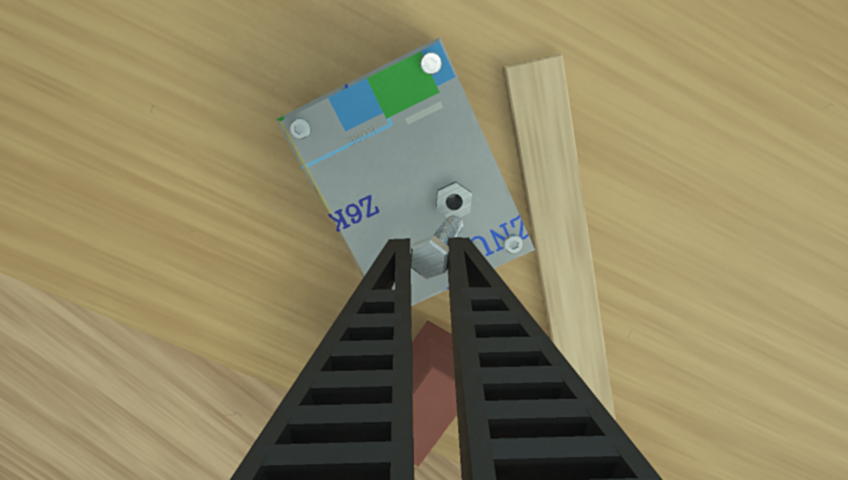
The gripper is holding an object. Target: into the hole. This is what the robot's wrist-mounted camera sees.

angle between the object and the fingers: 29°
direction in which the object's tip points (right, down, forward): [0.23, -0.28, 0.93]
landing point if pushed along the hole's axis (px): (447, 199)

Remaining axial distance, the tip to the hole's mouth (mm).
Unclear from nearly end-on: about 18 to 38 mm. A side view would help.

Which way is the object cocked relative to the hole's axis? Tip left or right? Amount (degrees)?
right, 14°

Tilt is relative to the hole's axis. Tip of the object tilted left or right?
Right
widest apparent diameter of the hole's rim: 17 px
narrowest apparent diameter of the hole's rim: 17 px
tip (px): (453, 224)
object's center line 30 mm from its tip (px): (428, 260)
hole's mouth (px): (454, 202)

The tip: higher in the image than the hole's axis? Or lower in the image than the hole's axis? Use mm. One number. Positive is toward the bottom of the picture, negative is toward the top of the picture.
-0.9

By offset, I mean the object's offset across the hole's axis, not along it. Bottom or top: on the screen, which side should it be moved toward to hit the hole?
bottom
